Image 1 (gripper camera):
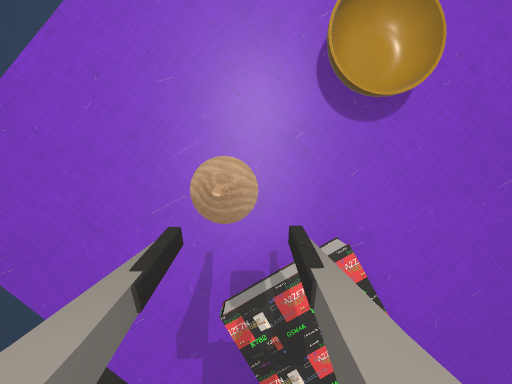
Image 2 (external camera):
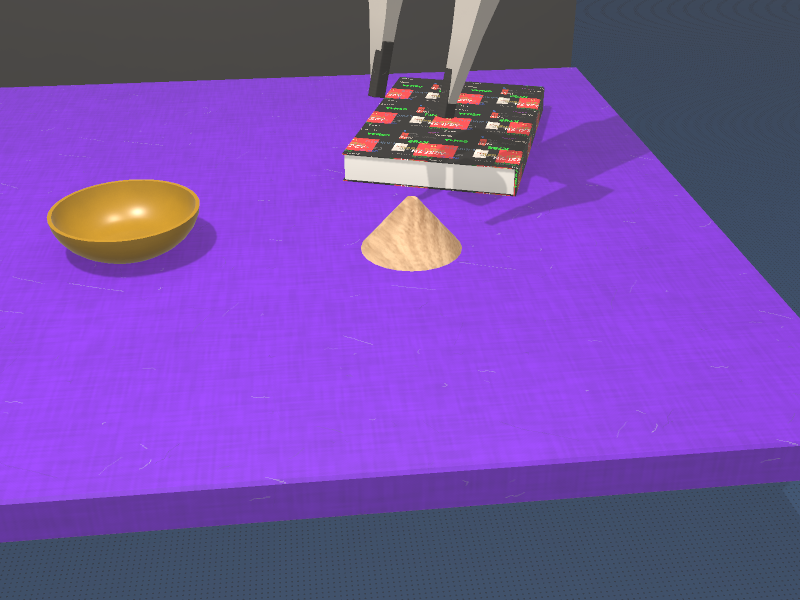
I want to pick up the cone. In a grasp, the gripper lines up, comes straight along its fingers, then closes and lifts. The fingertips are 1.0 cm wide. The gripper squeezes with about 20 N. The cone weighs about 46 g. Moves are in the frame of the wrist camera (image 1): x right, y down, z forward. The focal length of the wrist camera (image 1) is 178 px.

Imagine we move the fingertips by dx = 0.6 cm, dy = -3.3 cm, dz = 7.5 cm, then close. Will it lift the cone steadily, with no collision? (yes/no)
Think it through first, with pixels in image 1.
Open fingertips: (219, 184) and (280, 184)
Their height above the table: 2.7 cm
Way in: a finger hits the cone at (213, 195).
Answer: no

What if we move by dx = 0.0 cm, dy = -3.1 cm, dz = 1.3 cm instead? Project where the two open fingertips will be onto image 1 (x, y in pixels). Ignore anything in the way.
(190, 184) and (284, 183)

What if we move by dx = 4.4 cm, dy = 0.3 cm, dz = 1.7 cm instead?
(257, 234) and (347, 233)

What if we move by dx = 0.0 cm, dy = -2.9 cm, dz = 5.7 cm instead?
(208, 188) and (276, 188)

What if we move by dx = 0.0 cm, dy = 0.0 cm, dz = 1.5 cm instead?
(191, 230) and (284, 229)
